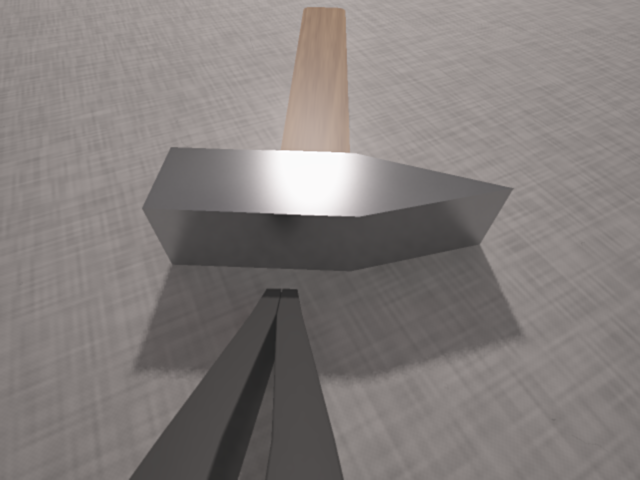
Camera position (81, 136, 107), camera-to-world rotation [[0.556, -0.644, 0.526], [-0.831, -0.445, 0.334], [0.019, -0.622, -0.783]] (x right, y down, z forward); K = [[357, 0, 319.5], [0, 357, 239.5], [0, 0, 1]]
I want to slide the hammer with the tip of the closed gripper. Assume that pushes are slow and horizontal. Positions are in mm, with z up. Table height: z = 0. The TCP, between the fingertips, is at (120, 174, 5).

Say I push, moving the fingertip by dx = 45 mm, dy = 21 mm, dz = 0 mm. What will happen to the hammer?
It slides along with almost no turn.
